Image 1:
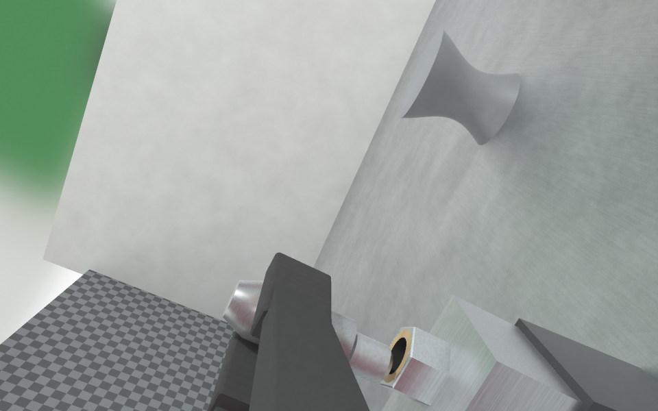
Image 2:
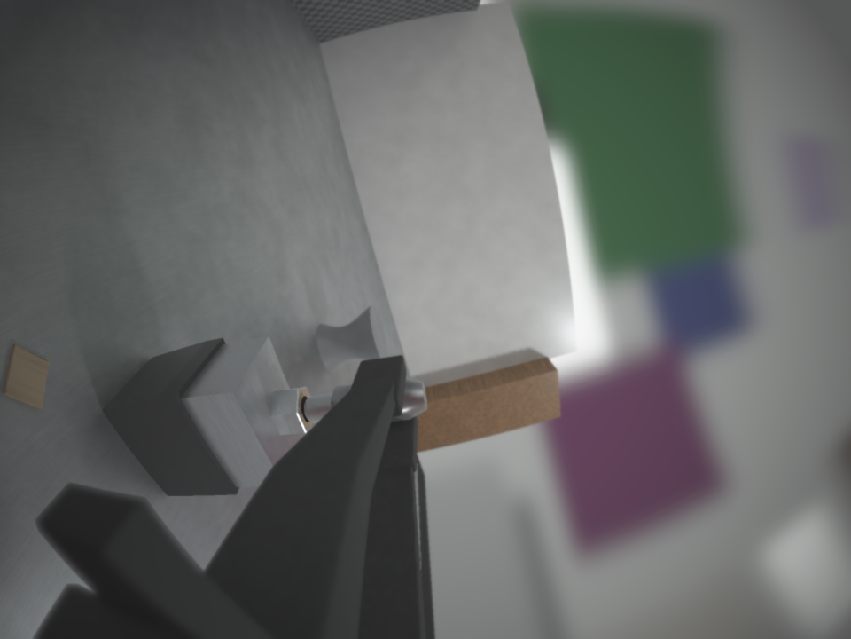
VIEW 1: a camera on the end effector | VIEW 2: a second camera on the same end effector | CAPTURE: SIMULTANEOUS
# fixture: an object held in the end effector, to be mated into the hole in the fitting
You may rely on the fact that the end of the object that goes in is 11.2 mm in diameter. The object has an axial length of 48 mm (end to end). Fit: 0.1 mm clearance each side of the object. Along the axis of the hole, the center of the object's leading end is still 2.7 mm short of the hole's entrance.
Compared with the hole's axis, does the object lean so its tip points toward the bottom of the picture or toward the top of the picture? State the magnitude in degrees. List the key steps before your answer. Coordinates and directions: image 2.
Tip at [307, 410]
30 mm back along its center line: [378, 402]
If it were straight, that would be at [378, 400]
The difference has a component of 1.3 px toward the bottom of the picture
At about 2.55 px/mm, that's 1.3 / 2.55 = 0.5 mm
Its tail end leans asin(0.5 / 30) = 1° that way, so its tip points toward the top of the picture
Answer: Up, 1°
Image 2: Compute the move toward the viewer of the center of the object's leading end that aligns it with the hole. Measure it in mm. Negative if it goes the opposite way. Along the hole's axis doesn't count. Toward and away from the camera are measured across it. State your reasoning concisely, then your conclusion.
Image 2: tip at [307, 410], hole at [306, 409]
Image 1: tip at [386, 366], hole at [396, 355]
Let g be the gap along the axis, d the offset away from image 2's camera, and s the offset downward in image 2
s ≈ 0.5 mm
In image 2 it looks 0.6 mm out along the axis: 0.93 g + 0.37 d = 0.6
In image 1 it looks 4.1 mm across the axis (down is positive): -0.86 d - 0.51 s = 4.1
Solving: g = 2.7 mm, d = -5.1 mm
Answer: -5.1
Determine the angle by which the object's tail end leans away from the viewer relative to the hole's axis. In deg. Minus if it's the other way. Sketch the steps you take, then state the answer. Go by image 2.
If it were straight, the object would be seen about 69° from end-on
It's seen about 66° from end-on
Its tail end leans 69 - 66 = 3° toward the viewer, so its tip points away from the viewer
Answer: -3
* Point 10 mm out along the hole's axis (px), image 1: [366, 341]
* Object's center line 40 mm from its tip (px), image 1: [258, 310]
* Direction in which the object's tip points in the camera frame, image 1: [0.89, 0.43, 0.15]
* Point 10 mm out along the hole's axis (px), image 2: [328, 406]
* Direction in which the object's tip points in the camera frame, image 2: [-0.99, 0.16, 0.06]
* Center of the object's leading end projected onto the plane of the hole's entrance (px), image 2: [302, 410]
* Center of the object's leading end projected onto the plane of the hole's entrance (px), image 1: [394, 370]
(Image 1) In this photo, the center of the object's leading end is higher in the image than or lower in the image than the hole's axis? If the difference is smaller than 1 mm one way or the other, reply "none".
Lower
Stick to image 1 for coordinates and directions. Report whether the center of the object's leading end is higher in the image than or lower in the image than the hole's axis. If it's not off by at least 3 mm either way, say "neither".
Lower
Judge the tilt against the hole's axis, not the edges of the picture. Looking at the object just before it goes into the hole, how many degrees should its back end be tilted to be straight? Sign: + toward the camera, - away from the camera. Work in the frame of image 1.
-2°
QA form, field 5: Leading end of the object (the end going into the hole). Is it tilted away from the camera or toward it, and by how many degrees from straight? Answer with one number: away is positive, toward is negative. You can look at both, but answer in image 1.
2°
